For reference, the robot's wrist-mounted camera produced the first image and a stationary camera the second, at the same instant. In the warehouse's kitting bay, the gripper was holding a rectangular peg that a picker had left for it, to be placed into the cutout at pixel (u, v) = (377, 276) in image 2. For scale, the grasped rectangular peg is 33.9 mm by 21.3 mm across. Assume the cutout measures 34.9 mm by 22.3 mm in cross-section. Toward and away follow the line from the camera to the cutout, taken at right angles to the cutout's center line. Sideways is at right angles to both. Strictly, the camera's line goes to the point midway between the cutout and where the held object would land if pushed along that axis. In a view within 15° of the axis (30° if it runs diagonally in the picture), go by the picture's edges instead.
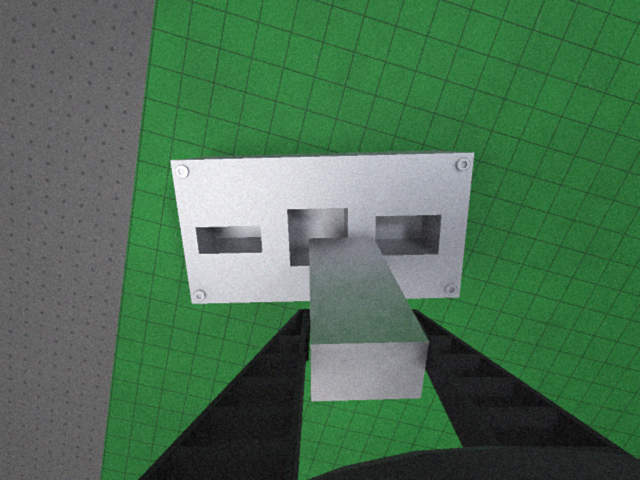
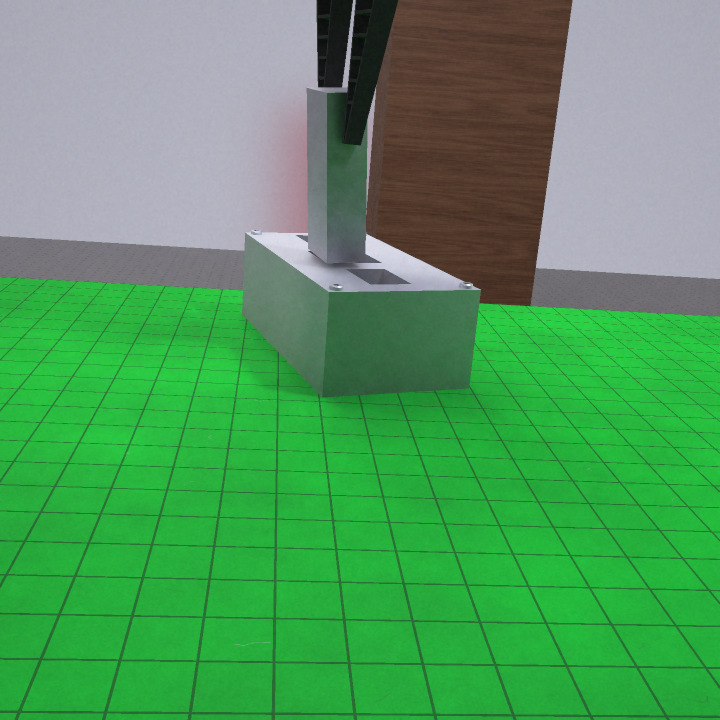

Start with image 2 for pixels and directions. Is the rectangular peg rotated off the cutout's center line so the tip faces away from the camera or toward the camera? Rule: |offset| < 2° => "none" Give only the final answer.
Away

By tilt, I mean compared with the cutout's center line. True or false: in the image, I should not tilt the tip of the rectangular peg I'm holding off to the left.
False

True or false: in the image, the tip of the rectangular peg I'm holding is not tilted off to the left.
True

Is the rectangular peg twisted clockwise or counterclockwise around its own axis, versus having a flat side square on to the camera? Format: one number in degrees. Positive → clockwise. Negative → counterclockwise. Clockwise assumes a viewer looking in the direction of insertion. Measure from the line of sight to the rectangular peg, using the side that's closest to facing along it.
-19

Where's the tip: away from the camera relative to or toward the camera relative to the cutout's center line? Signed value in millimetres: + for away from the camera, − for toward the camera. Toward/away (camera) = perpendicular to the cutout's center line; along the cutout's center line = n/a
30

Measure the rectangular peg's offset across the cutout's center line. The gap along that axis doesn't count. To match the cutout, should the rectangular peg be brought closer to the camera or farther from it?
Closer
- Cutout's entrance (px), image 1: (407, 235)
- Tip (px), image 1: (340, 256)
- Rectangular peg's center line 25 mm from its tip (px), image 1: (345, 278)
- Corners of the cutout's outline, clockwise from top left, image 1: (375, 216), (441, 214), (438, 254), (374, 255)
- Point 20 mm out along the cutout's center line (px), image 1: (418, 246)
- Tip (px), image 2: (335, 254)
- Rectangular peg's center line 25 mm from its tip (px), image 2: (336, 208)
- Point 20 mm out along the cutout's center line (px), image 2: (381, 237)
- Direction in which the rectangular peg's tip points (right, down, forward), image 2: [-0.01, 0.93, 0.36]
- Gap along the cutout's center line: 4 mm
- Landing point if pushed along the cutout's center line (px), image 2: (335, 261)
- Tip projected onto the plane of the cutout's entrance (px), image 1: (340, 254)
